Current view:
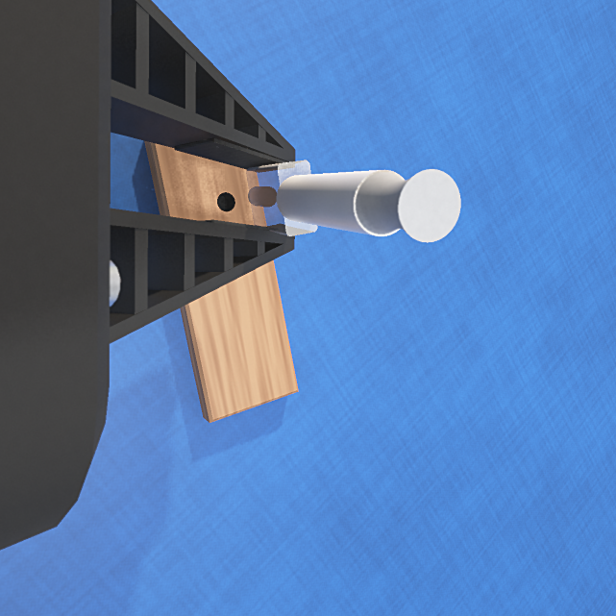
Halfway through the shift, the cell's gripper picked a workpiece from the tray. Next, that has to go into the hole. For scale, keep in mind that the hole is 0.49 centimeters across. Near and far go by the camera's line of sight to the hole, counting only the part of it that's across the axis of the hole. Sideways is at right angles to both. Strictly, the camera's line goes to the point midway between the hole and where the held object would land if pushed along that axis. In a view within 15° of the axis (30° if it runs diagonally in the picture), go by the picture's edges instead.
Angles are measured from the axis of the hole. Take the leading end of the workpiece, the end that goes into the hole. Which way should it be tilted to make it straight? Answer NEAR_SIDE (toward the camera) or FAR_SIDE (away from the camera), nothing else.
NEAR_SIDE
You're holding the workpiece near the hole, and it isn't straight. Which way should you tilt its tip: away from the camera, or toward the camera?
toward
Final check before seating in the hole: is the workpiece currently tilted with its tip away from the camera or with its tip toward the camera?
It is tilted with its tip 10° away from the camera.
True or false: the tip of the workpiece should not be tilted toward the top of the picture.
True
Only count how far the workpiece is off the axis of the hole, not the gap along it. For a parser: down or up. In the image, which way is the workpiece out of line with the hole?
down
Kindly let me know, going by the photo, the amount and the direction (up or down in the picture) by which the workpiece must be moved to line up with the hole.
Up, 1.1 mm
